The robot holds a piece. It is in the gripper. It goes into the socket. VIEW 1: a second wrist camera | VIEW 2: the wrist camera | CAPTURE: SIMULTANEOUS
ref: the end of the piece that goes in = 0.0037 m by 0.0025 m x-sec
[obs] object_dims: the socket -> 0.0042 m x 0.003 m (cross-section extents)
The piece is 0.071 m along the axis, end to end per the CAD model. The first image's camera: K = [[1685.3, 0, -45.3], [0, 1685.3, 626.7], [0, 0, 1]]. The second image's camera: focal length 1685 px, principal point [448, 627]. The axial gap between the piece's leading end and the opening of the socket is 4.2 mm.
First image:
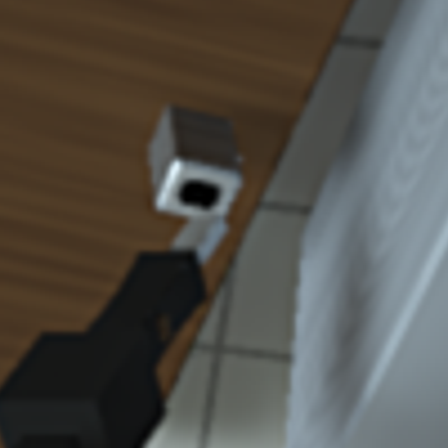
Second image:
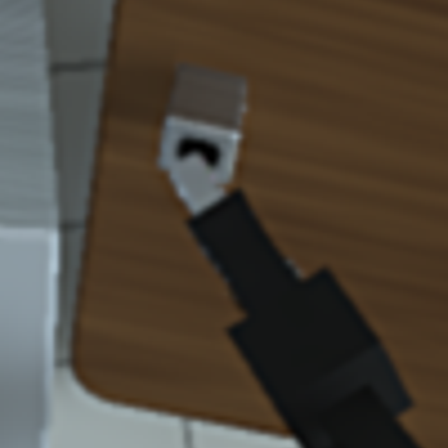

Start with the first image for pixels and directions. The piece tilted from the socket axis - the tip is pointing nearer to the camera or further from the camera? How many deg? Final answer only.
9° further

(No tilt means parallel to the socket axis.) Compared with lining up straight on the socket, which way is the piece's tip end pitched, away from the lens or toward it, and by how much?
Away from the lens, 9°

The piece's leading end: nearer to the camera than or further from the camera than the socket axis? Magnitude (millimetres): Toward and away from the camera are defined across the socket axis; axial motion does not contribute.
0.9 mm further

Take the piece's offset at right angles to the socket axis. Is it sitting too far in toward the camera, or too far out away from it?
Too far out away from it

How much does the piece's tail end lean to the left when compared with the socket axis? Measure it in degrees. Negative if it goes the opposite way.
25

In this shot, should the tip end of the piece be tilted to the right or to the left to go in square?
It should be tilted to the left.

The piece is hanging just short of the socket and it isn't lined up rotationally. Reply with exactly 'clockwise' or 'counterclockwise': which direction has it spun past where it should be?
counterclockwise

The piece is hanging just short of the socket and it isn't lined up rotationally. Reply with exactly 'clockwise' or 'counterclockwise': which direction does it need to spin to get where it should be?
clockwise
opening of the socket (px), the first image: [199, 194]
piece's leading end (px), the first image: [209, 224]
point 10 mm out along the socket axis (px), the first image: [209, 251]
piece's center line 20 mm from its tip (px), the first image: [134, 329]
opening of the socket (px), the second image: [198, 152]
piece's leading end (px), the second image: [186, 169]
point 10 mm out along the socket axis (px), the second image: [187, 210]
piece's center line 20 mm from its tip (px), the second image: [263, 283]
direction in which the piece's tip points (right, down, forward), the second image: [-0.44, -0.68, 0.58]
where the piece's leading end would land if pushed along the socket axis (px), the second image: [191, 146]
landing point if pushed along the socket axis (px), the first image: [204, 200]
